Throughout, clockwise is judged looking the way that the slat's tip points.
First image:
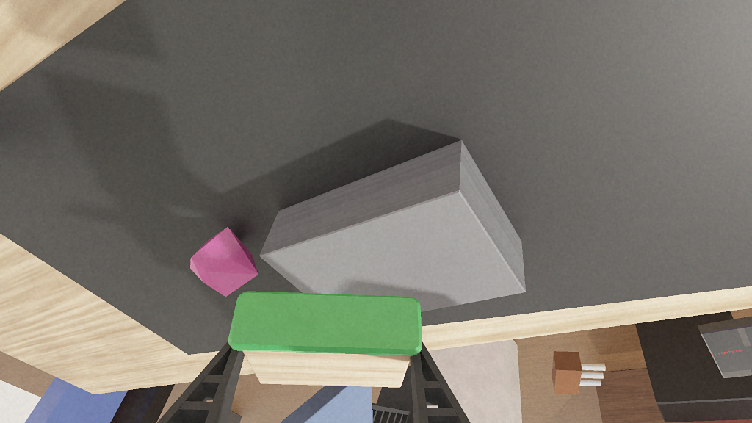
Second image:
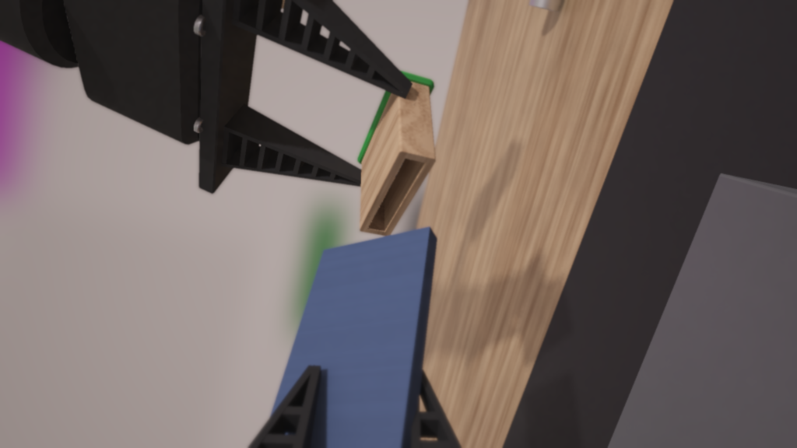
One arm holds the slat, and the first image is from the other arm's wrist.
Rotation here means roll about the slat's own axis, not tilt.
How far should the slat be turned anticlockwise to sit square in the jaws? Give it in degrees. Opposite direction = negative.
-28
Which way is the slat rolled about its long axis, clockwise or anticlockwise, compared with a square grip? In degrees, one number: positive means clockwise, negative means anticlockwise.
-28
